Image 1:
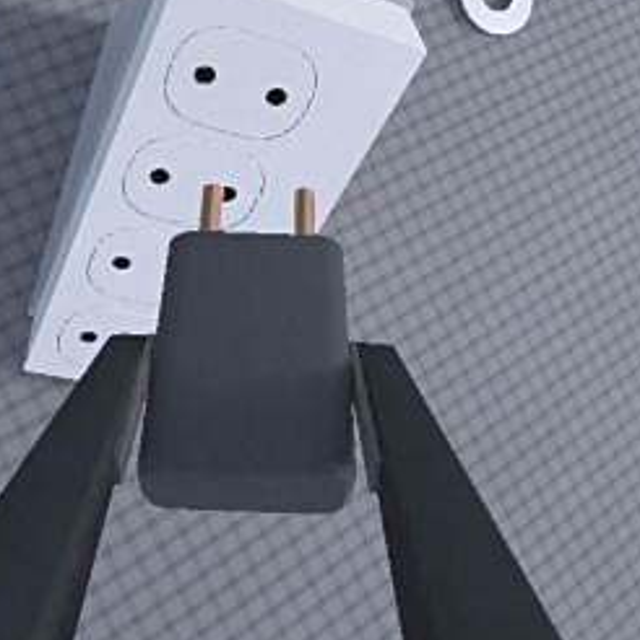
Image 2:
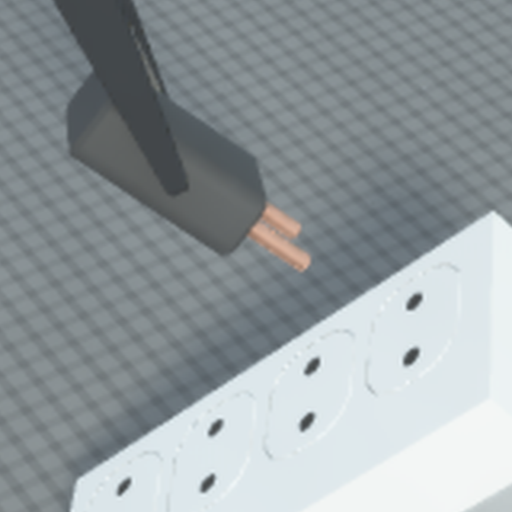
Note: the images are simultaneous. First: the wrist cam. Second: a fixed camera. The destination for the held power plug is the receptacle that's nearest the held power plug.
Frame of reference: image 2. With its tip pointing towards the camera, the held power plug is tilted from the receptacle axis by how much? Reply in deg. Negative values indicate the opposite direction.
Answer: 7
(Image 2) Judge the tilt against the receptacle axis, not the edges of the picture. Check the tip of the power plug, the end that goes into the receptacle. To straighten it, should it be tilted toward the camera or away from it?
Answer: Away from it
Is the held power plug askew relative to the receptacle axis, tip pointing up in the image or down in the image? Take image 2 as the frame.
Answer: Up
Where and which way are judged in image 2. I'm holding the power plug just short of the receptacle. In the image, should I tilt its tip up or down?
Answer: Down
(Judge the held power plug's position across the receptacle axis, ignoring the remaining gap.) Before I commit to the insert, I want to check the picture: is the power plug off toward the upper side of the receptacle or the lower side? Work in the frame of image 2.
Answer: It's off toward the lower side in the picture.
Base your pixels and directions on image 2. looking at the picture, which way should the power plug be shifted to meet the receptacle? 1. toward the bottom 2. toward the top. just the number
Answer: 2
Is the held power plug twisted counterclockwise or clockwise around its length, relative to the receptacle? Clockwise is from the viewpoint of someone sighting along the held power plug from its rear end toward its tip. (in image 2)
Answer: Counterclockwise
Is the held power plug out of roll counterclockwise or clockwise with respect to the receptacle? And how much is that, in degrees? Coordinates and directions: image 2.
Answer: 21° counterclockwise
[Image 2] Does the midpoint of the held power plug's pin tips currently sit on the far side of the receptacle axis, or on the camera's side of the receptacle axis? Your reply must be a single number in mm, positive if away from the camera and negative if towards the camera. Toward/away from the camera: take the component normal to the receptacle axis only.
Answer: -1.1
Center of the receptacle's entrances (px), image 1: (241, 86)
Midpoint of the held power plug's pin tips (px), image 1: (258, 190)
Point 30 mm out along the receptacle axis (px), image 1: (248, 162)
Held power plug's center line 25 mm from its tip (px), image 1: (254, 290)
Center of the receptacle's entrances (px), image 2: (412, 328)
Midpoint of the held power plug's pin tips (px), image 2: (301, 248)
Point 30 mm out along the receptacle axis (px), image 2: (326, 254)
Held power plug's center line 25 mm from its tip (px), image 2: (215, 190)
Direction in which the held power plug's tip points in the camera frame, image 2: [0.80, 0.56, 0.23]
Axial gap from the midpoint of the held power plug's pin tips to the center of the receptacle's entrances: 36.6 mm
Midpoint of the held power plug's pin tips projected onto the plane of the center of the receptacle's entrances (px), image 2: (407, 338)
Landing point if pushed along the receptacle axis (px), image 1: (247, 93)
